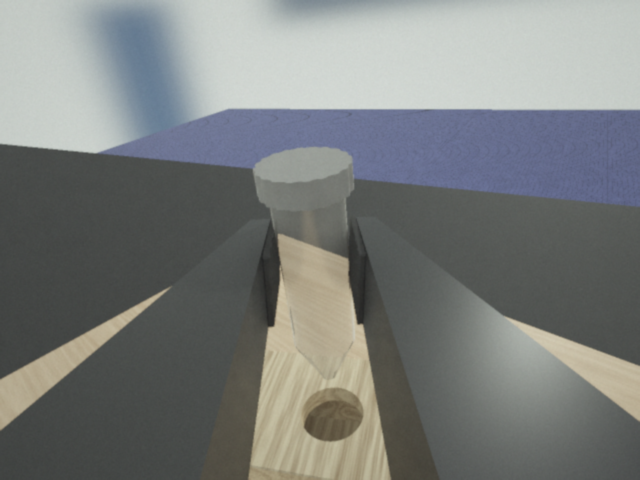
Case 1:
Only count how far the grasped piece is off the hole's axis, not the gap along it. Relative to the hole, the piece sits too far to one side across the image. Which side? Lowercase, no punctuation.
right
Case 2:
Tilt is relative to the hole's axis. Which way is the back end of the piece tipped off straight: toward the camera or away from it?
The back end is tipped toward the camera.
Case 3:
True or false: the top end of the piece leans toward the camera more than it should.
True
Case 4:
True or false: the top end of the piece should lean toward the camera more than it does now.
False
